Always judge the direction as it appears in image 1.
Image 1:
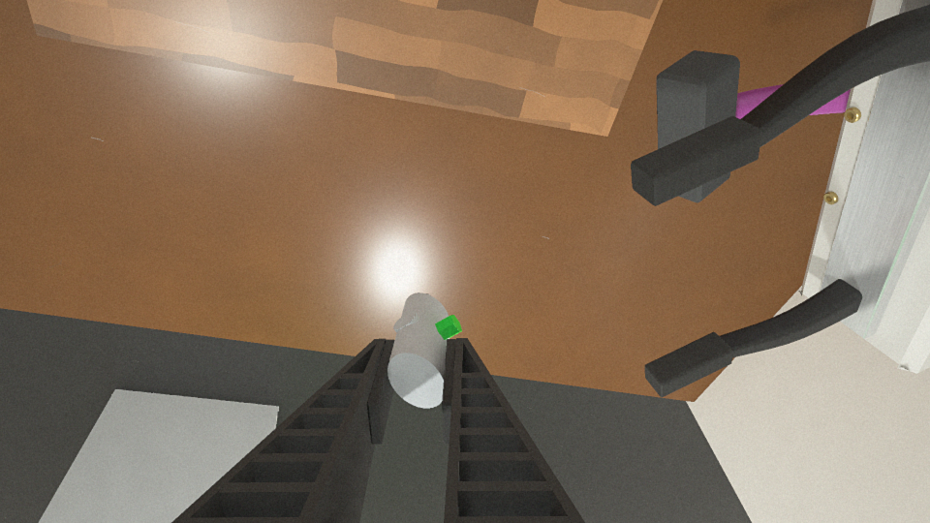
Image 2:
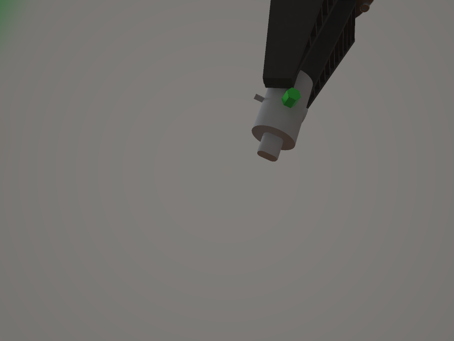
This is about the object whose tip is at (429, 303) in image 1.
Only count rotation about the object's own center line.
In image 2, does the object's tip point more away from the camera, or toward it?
Toward
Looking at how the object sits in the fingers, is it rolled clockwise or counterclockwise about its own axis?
Counterclockwise
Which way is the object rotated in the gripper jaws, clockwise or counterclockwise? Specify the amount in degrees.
31 degrees counterclockwise
